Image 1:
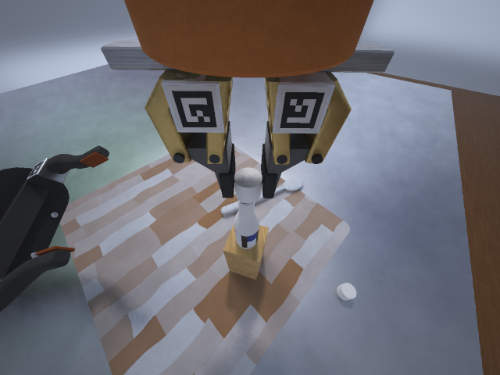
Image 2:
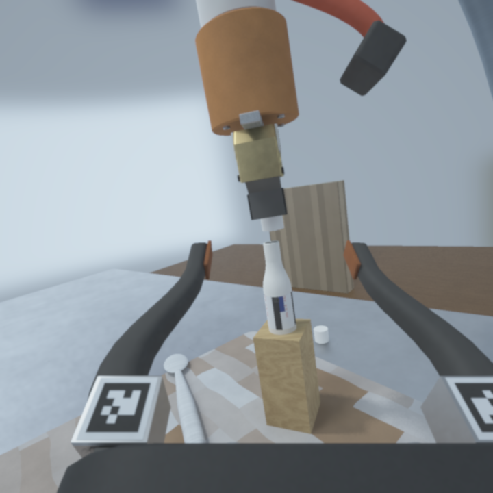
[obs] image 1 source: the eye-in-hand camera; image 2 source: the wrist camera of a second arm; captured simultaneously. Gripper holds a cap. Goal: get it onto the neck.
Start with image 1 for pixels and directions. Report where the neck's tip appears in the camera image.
(246, 198)

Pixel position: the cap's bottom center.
(248, 193)

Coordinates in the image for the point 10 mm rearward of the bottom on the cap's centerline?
(248, 183)

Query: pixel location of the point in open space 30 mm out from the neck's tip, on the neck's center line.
(246, 167)

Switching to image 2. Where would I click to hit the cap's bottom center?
(273, 229)

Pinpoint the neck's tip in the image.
(270, 242)

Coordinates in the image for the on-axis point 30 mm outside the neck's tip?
(265, 203)

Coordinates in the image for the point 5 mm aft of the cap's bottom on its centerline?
(272, 223)

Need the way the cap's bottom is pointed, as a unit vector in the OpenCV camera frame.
[0.17, 0.97, 0.18]

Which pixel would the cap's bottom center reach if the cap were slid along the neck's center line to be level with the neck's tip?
(274, 241)

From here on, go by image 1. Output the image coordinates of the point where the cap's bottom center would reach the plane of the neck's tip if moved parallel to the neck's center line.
(248, 201)

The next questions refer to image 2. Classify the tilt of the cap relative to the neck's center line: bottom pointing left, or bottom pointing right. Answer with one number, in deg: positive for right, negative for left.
1

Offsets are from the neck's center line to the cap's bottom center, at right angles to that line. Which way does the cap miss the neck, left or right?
right

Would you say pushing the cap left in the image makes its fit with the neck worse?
No

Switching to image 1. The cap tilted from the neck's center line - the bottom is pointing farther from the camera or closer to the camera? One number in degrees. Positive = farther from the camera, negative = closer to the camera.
-2

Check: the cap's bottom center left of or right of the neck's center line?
Right

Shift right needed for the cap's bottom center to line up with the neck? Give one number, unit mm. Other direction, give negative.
-1.1
